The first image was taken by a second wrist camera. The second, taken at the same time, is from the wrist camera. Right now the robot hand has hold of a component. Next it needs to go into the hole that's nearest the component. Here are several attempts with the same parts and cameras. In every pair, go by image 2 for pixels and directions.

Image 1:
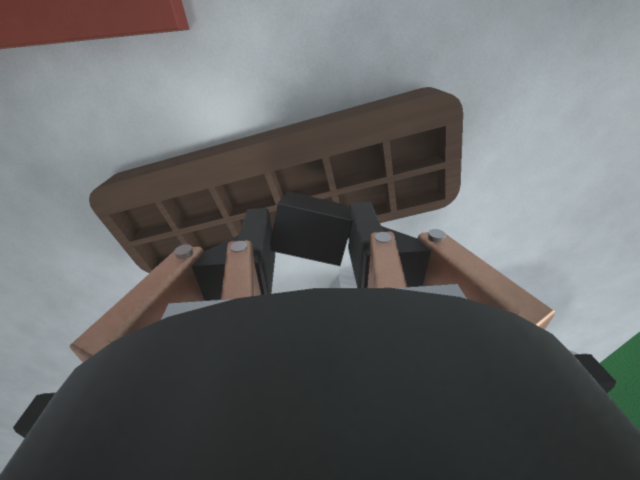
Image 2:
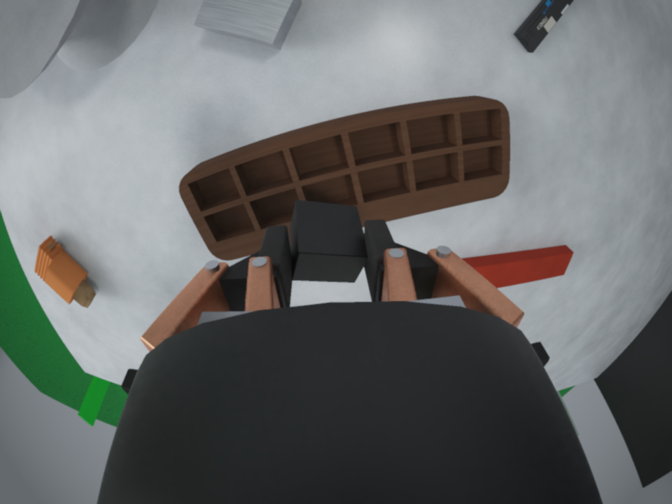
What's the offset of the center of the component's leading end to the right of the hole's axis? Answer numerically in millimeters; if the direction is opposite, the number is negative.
-4
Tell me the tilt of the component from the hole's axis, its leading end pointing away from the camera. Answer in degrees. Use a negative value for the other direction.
-17
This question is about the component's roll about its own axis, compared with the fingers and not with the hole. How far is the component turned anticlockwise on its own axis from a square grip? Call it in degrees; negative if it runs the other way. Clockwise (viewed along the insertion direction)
-16
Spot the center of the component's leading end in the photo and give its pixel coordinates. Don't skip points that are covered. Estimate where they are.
(322, 217)
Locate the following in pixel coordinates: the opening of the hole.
(330, 195)

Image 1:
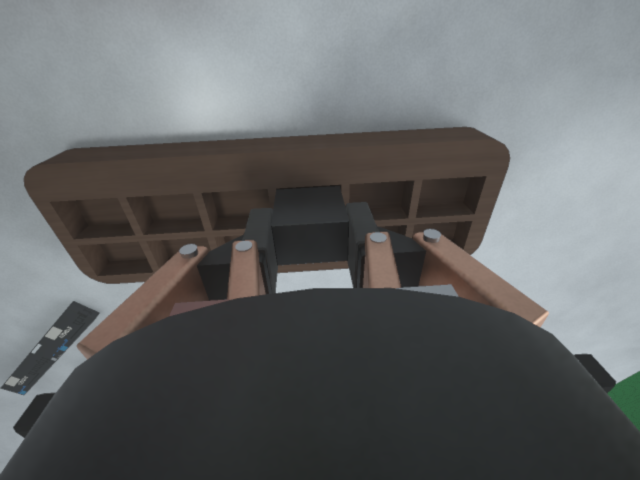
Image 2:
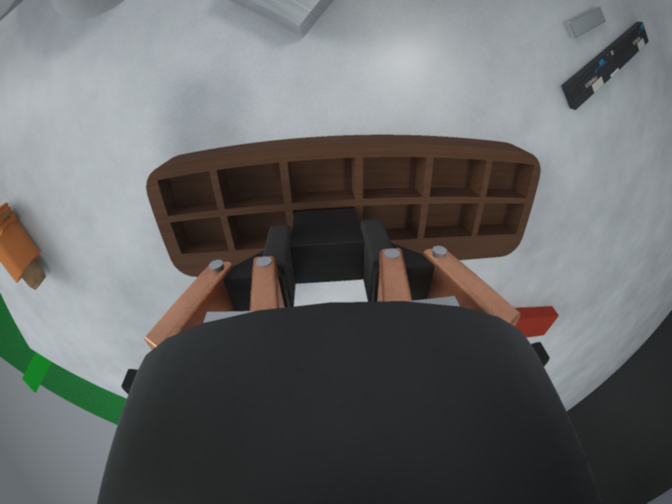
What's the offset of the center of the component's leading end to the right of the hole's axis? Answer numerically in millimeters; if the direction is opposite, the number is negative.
0
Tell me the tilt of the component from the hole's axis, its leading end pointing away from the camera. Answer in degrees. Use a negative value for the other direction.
0
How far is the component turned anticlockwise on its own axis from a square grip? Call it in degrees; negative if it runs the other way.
0
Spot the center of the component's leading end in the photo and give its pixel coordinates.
(325, 227)
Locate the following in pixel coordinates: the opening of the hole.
(325, 226)

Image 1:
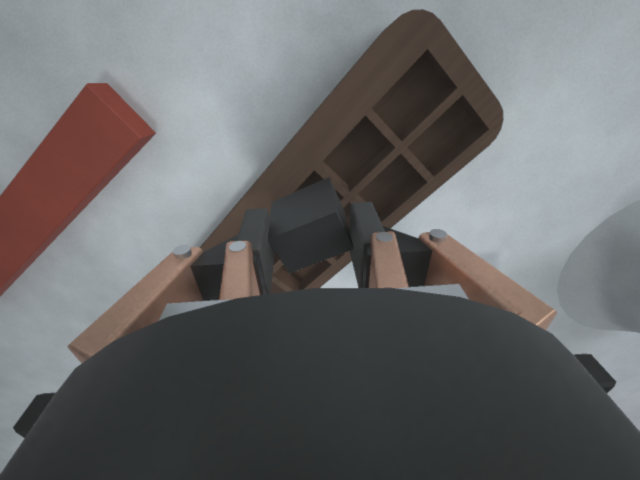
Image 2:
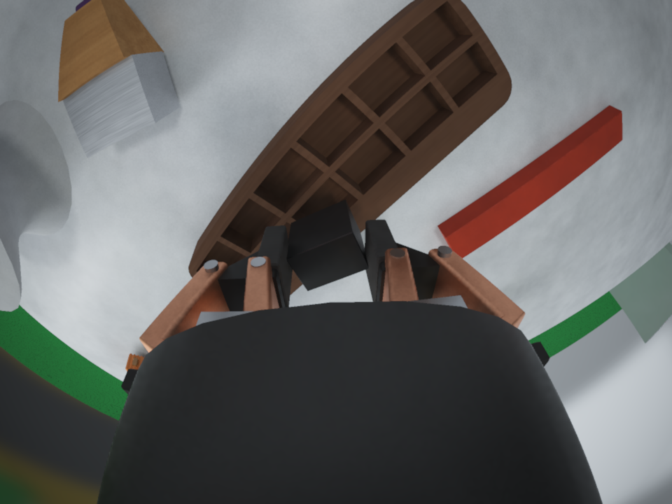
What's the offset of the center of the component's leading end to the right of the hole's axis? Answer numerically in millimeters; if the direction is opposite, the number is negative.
-1
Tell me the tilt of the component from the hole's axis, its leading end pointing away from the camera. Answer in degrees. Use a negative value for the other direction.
+7
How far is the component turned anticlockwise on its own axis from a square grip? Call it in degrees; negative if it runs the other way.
+22
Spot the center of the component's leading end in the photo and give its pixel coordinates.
(326, 226)
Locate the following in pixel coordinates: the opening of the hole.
(324, 208)

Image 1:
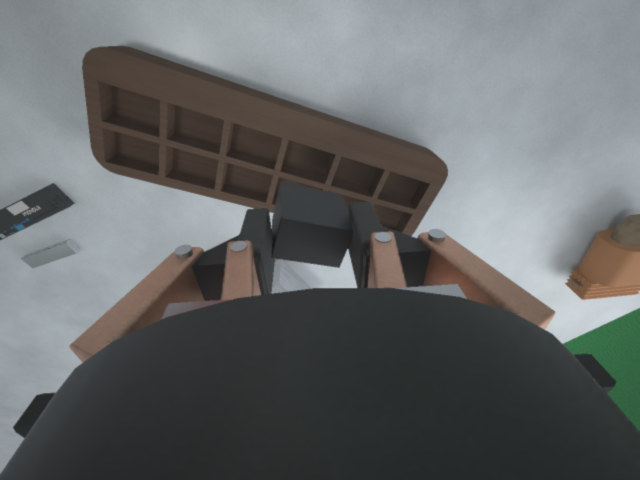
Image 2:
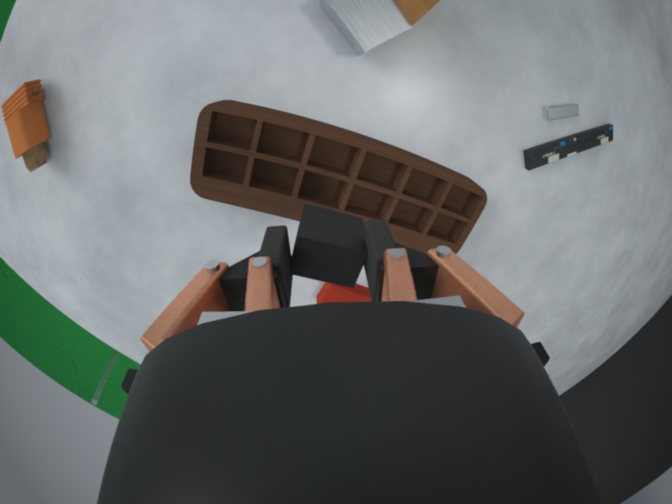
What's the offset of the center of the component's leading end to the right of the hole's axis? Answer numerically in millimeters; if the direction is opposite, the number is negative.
+2
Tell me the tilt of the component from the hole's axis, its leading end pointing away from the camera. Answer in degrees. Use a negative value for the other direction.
+1
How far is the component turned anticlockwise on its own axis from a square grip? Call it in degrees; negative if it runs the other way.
-18
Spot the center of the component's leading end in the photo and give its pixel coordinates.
(328, 227)
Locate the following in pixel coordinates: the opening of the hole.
(322, 190)
